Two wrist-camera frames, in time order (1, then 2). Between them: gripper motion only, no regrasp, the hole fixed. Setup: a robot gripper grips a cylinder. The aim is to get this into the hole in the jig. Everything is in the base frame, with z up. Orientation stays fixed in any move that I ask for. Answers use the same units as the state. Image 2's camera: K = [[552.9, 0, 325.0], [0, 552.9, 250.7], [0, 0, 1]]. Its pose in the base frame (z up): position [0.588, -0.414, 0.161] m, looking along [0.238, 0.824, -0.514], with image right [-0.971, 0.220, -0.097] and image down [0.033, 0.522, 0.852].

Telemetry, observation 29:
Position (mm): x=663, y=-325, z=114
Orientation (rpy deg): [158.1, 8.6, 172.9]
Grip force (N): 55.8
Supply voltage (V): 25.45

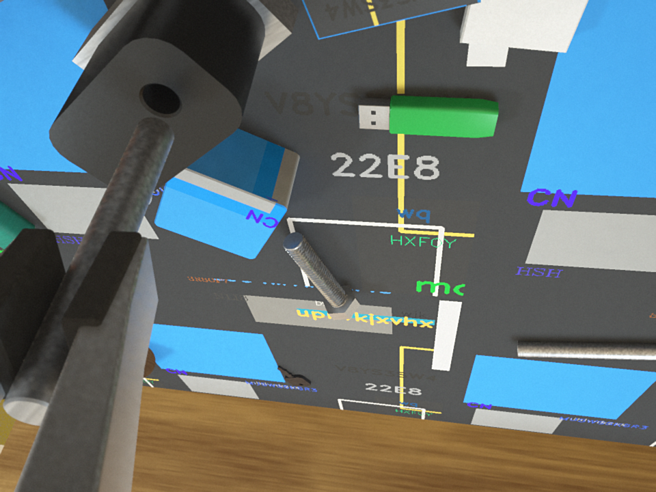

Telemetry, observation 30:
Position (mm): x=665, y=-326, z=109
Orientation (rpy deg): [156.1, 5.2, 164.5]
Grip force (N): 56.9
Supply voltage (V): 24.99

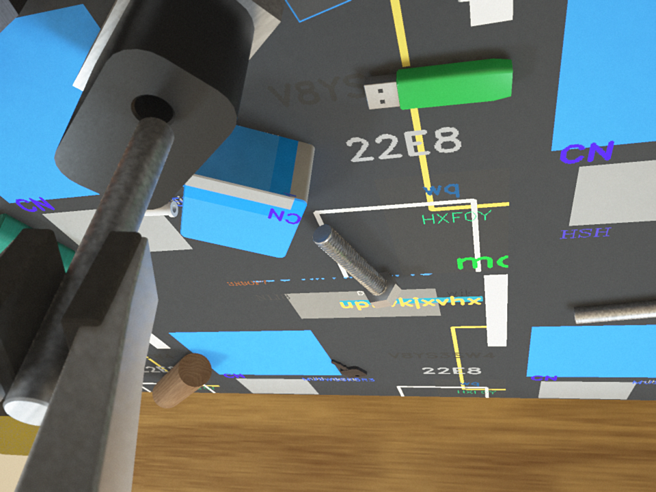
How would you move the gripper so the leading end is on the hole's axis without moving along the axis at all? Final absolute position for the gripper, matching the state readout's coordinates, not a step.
x=665, y=-330, z=109
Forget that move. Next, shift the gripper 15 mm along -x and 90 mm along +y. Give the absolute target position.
x=650, y=-236, z=109
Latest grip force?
56.9 N
